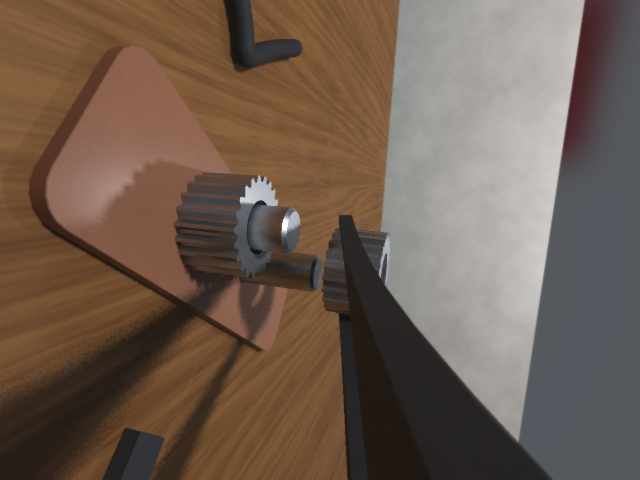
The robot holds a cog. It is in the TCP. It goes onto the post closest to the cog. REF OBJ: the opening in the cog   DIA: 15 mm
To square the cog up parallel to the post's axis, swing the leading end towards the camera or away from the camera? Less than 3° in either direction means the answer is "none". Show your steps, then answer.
Leading end at [333, 269]
10 mm back along its center line: [363, 273]
If it were straight, that would be at [363, 272]
The difference has a component of 0.0 px away from the camera
At about 0.5 px/mm, that's 0.0 / 0.5 = 0.0 mm
Its rear end leans asin(0.0 / 10) = 0° that way
Answer: none
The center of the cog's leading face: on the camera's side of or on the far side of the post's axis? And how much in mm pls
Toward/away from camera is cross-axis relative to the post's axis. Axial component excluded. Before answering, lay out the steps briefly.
Leading end at [333, 269], post at [318, 273]
Gap along the axis ≈ 4.8 mm
Pushed straight on, it lands at [320, 267]
Its miss has a component of 1.0 px away from the camera
Scale that way ≈ 0.8 px/mm
Offset = 1.0 / 0.8 = 1.2 mm
Answer: Far side, 1.2 mm
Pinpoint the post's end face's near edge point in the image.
[313, 273]
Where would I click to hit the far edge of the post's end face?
[322, 274]
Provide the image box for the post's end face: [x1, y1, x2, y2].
[313, 258, 322, 289]
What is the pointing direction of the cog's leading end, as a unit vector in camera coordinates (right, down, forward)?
[-0.96, -0.11, 0.27]
